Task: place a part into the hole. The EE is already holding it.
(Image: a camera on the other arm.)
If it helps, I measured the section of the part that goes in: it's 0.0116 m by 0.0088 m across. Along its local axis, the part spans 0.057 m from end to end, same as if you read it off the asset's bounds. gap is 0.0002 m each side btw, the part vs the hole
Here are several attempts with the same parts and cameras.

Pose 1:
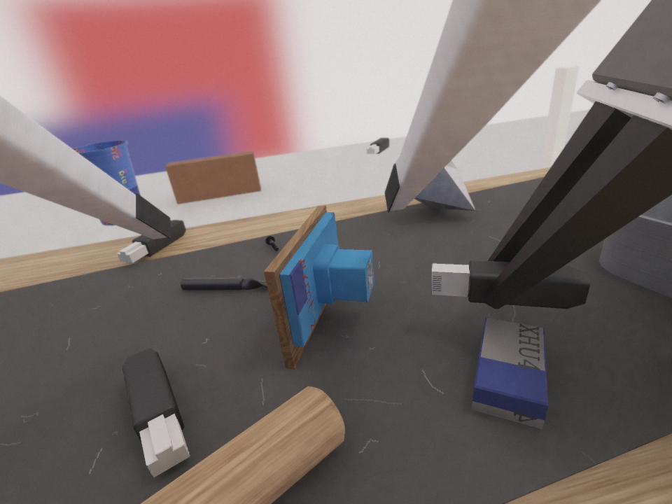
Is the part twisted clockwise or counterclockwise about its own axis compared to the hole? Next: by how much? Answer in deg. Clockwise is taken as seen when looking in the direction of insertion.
0°

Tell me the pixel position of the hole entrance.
[369, 275]

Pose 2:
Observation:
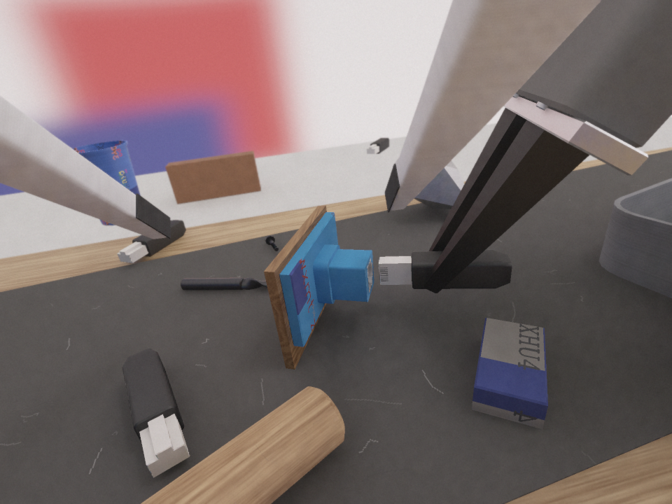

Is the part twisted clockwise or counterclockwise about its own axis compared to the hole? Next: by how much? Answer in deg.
0°

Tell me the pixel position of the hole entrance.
[369, 275]

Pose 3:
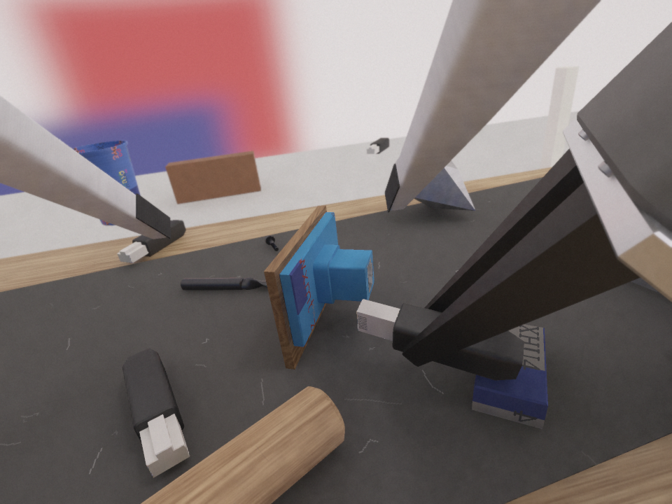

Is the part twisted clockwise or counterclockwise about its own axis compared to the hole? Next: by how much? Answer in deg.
counterclockwise, 12°

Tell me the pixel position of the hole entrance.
[369, 275]

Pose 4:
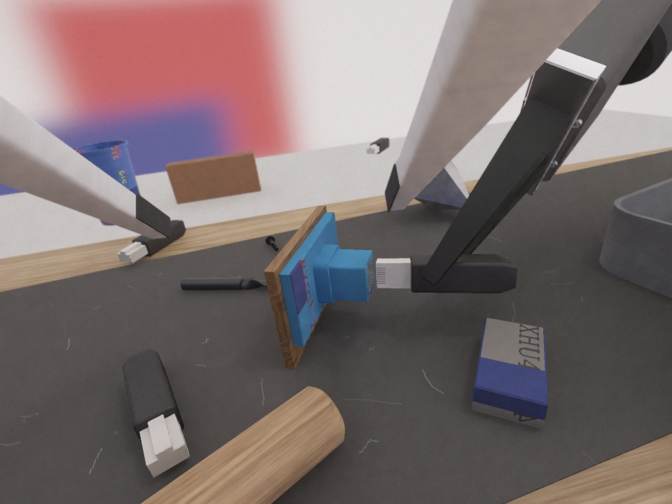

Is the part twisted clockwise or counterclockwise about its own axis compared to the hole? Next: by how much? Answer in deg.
clockwise, 12°

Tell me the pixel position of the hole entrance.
[369, 275]

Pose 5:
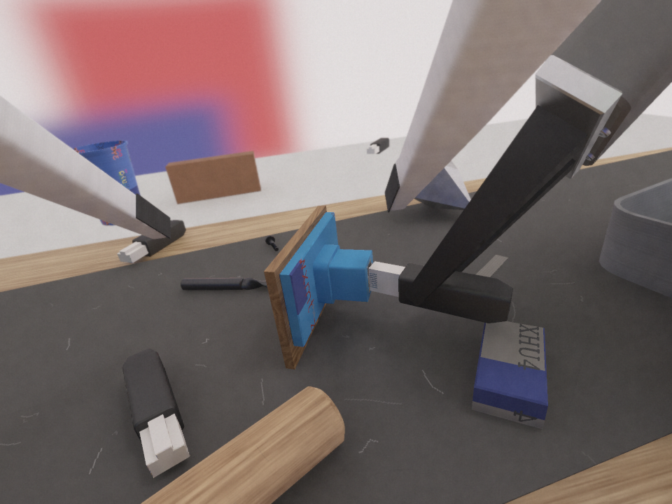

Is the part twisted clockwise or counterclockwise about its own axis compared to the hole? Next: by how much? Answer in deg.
0°

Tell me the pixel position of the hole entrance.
[369, 275]

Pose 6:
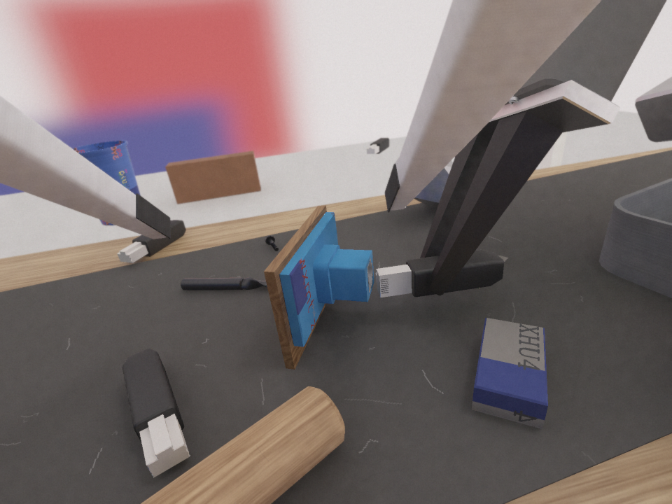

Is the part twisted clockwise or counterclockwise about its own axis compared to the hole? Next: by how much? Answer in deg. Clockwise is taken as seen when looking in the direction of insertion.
clockwise, 2°

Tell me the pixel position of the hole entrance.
[369, 275]

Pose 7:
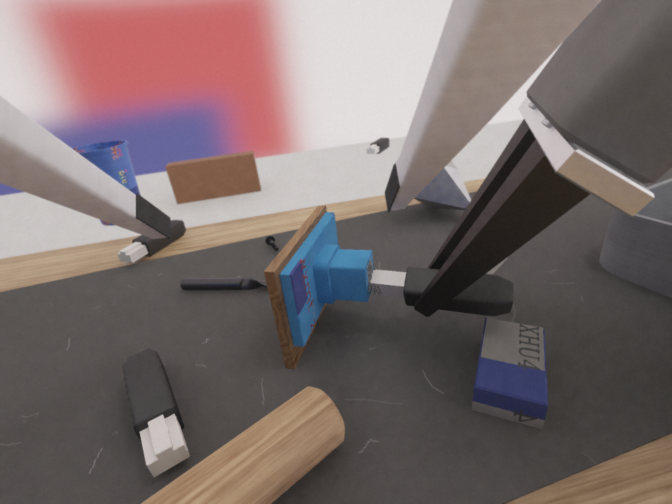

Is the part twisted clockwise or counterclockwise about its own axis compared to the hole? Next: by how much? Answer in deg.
counterclockwise, 29°

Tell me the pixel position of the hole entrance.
[369, 275]

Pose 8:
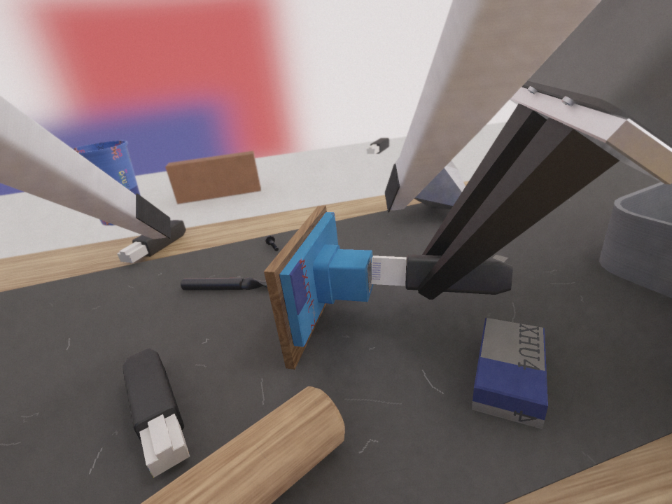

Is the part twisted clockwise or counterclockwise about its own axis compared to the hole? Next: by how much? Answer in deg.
clockwise, 22°

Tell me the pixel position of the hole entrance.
[369, 275]
